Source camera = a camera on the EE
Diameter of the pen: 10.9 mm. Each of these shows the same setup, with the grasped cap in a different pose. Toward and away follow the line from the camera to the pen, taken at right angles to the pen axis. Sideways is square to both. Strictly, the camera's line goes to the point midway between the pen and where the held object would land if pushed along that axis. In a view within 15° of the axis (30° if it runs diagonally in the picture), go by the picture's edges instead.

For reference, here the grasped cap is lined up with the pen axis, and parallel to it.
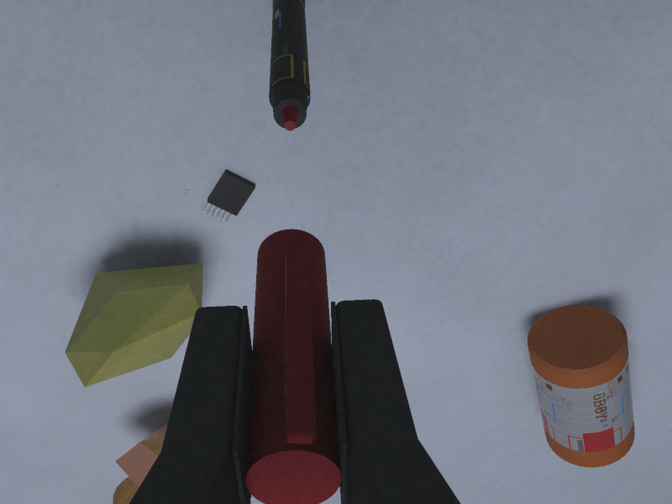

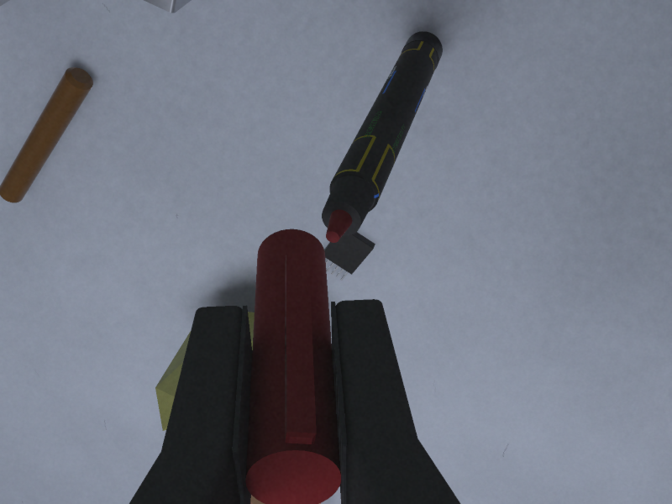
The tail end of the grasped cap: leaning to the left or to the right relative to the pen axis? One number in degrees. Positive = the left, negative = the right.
-17.3

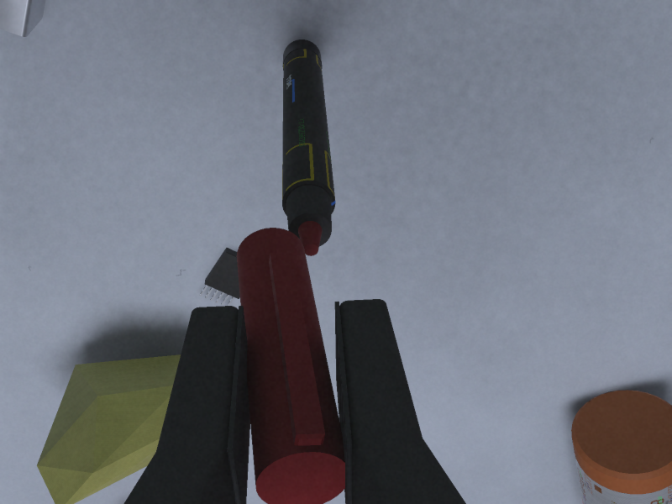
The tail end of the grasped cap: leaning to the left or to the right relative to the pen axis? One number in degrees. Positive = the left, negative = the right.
-6.0

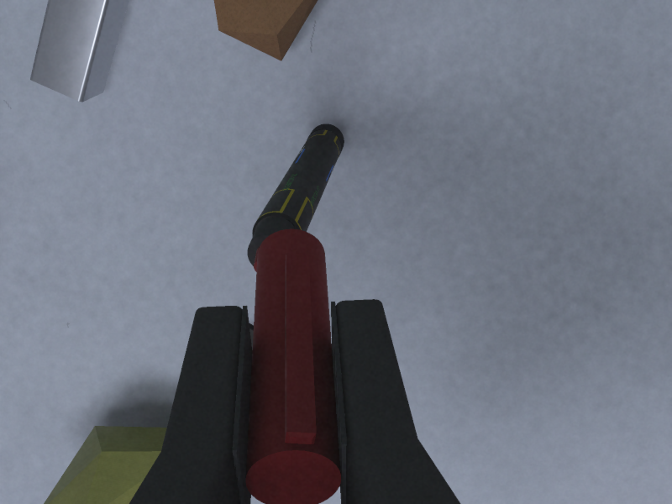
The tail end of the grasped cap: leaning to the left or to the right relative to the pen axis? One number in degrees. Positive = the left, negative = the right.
-14.8

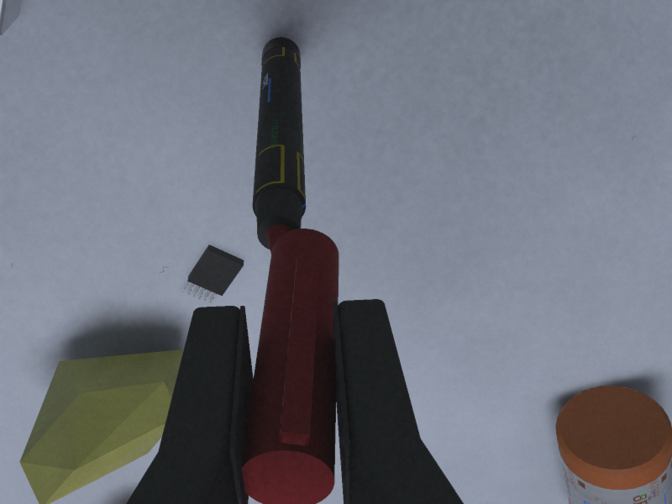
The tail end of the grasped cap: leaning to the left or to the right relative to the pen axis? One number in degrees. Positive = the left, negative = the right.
4.1

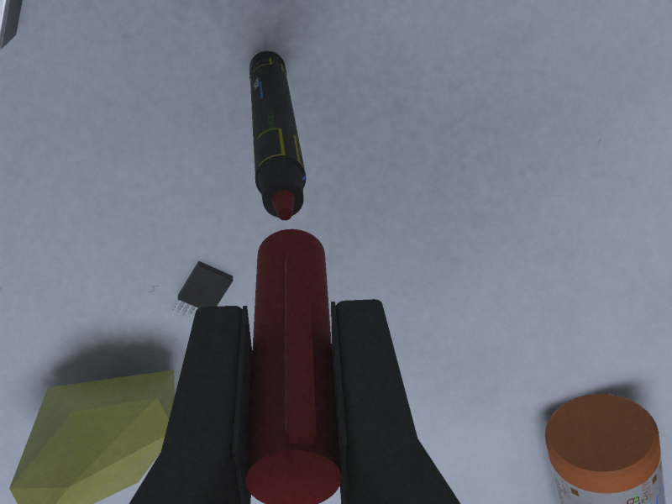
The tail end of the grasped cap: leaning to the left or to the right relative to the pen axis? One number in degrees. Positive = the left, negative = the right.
3.9

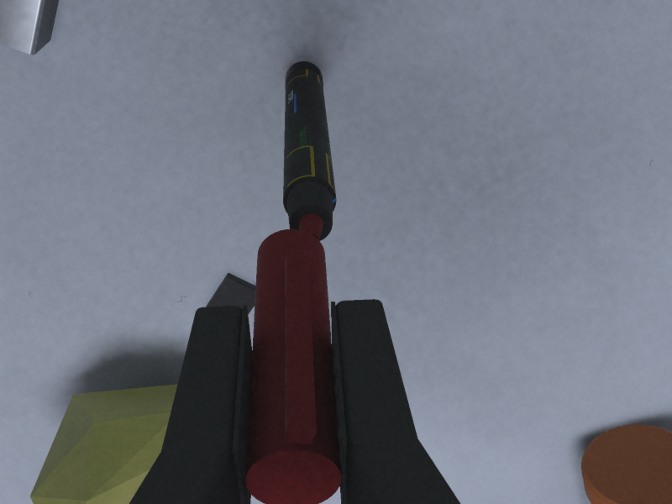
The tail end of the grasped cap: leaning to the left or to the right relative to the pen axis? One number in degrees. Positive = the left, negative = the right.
-0.2
